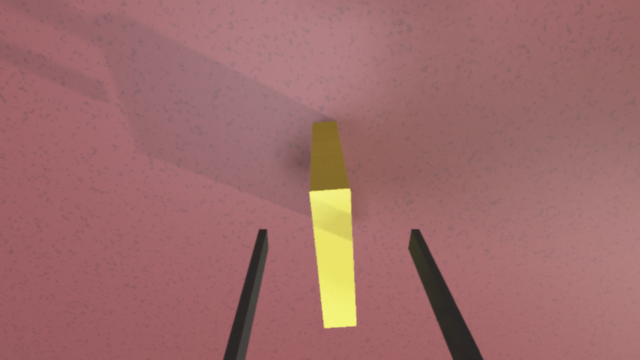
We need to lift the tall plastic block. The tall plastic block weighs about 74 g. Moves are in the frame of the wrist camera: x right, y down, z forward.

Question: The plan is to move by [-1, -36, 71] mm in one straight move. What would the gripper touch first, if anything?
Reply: The table
